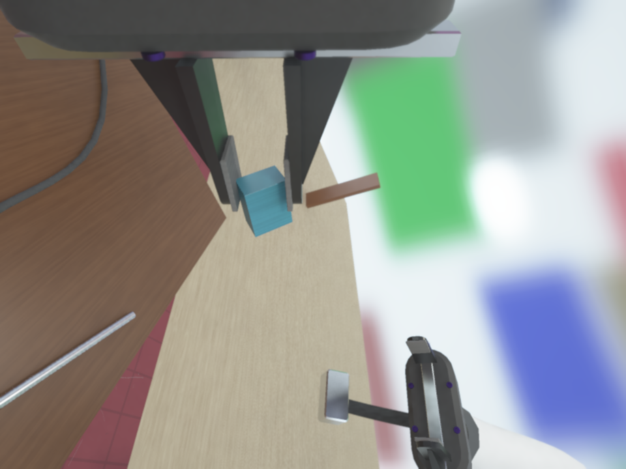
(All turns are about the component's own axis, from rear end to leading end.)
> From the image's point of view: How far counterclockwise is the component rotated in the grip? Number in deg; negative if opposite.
+28
